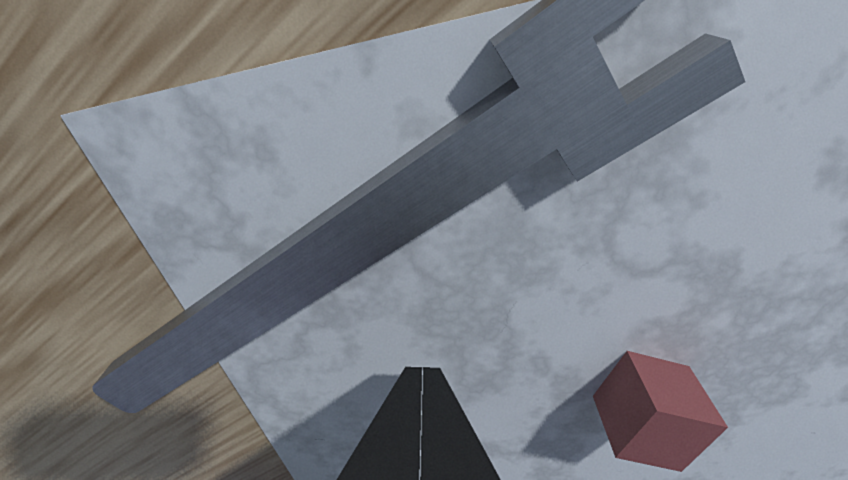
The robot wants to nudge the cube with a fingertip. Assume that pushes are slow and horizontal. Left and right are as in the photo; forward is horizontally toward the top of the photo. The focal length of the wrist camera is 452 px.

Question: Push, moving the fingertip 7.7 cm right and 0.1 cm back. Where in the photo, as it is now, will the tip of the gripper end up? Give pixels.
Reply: (655, 383)

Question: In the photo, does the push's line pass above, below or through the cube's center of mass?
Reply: Above it

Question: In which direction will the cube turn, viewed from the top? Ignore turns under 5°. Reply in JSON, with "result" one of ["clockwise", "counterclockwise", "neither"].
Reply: {"result": "clockwise"}
